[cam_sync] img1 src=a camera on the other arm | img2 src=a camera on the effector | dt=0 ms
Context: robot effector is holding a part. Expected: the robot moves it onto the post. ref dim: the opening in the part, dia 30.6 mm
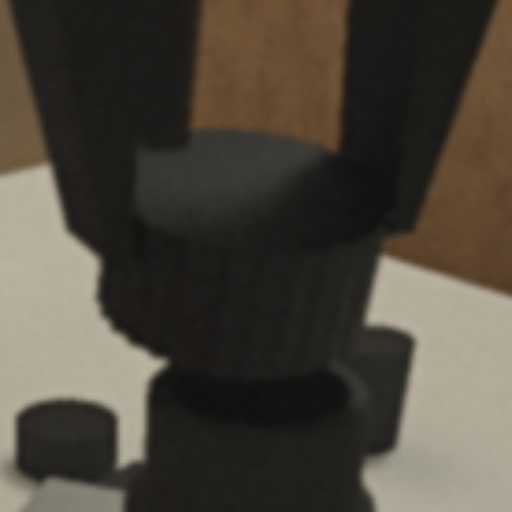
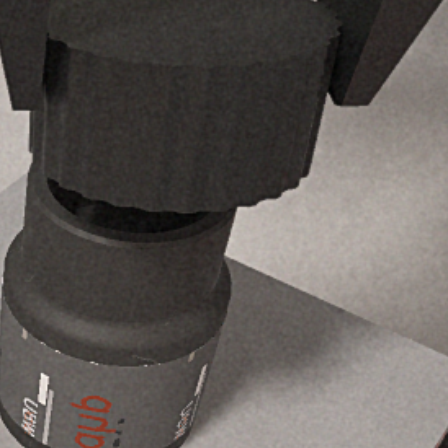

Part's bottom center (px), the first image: [229, 307]
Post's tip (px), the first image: [258, 387]
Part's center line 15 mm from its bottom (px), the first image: [247, 200]
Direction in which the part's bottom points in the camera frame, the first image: [-0.06, 0.77, 0.64]
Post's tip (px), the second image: [132, 179]
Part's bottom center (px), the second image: [166, 149]
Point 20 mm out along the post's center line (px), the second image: [156, 44]
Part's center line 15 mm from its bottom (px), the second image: [181, 30]
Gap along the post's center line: 9 mm
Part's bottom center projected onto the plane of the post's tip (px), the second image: [154, 206]
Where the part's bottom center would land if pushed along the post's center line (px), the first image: [224, 371]
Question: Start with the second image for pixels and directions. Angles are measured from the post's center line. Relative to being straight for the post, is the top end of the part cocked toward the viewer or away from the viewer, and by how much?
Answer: Away from the viewer, 9°
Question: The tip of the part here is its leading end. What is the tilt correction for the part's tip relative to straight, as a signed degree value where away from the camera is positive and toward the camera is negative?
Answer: +9°
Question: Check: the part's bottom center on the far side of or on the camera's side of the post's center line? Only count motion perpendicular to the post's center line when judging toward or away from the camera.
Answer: Camera's side
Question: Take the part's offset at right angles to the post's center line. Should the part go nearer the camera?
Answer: No
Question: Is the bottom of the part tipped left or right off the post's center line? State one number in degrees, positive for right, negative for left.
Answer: +4
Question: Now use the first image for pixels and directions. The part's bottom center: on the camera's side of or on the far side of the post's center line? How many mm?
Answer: Far side, 5 mm
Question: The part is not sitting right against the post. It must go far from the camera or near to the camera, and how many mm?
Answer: Near to the camera, by 5 mm.
